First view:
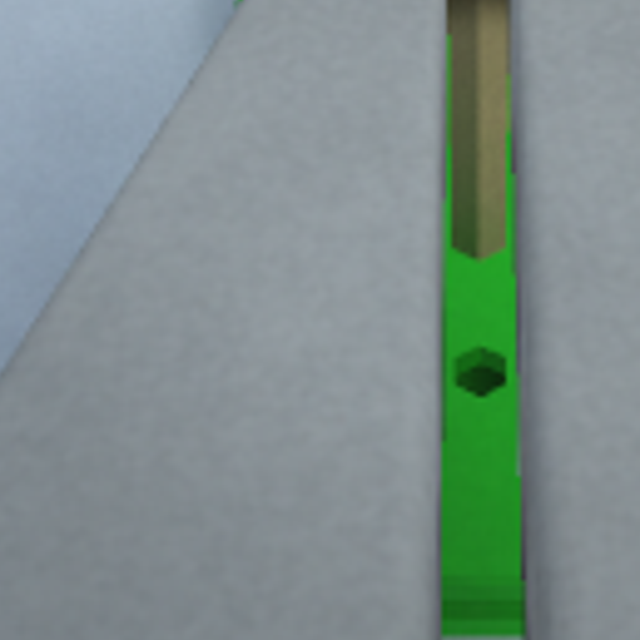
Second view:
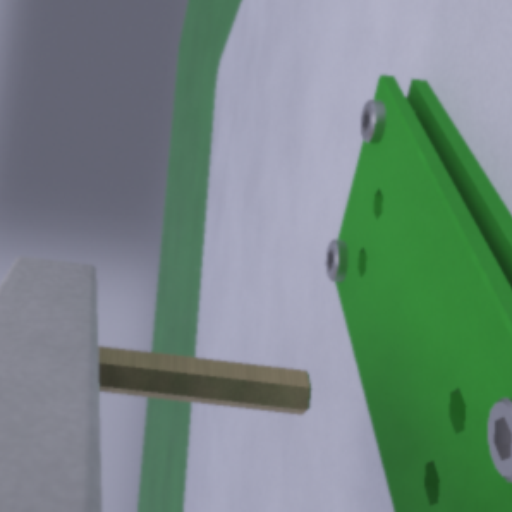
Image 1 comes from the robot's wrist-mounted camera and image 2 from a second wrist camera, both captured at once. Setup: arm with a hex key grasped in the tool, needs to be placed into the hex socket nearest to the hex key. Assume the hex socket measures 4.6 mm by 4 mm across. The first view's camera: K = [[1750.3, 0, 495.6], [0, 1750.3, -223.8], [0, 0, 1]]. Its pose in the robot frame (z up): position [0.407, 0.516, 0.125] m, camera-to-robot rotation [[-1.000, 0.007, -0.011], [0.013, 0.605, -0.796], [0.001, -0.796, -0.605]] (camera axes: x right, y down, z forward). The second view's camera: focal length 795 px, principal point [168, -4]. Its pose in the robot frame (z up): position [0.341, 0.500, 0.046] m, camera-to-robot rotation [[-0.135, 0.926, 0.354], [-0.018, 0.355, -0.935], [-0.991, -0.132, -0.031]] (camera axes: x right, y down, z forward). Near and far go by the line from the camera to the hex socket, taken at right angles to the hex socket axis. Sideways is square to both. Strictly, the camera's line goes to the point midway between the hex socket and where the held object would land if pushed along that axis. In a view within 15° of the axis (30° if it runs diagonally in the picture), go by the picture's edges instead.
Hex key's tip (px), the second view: [307, 392]
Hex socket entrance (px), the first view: [480, 371]
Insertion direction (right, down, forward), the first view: [0.00, 0.80, 0.61]
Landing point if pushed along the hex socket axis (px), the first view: [480, 370]
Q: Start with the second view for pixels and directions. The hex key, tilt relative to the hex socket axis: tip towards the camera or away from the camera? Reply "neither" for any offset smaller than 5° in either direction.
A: neither
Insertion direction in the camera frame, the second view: [0.99, 0.13, 0.03]
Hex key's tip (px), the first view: [479, 238]
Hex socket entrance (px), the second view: [457, 410]
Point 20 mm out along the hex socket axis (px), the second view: [268, 388]
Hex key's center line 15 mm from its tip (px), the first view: [478, 93]
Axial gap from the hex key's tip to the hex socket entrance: 16 mm
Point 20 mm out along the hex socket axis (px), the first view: [479, 201]
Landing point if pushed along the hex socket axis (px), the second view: [457, 410]
